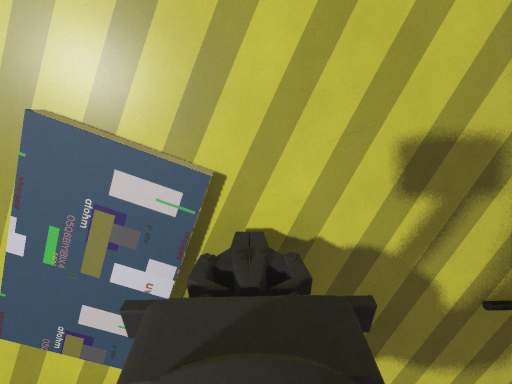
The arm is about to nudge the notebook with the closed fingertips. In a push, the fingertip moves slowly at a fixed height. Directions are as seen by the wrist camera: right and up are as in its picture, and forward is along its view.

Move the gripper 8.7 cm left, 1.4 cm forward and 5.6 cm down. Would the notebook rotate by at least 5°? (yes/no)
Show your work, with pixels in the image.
The push goes from [249, 246] to [112, 330].
In the image, it goes mostly left.
The center of mass is at [99, 257].
The push's line passes below the center of mass.
Pushing left, below the center of mass, turns it clockwise.
Answer: yes
